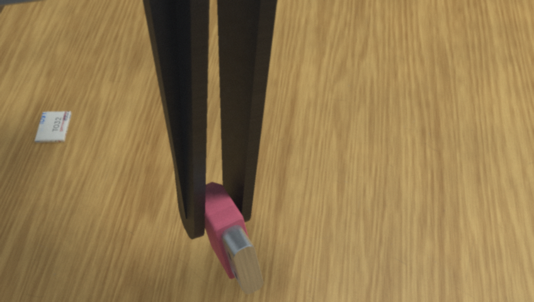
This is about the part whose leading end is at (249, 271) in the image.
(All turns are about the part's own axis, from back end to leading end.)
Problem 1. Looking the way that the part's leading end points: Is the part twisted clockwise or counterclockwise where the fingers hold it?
clockwise
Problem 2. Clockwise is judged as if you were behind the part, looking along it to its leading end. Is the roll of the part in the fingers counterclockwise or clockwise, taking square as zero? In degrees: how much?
clockwise, 12 deg
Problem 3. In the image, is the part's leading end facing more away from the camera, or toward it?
toward
